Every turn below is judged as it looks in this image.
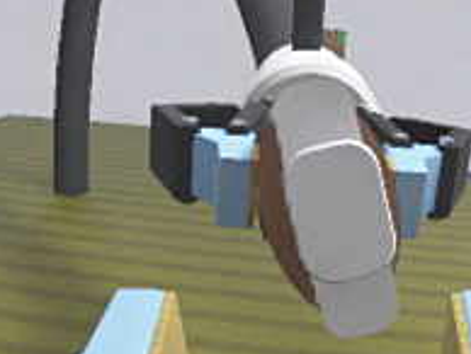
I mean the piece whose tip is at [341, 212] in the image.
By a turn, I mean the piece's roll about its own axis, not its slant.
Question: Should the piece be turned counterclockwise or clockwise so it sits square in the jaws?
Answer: Clockwise
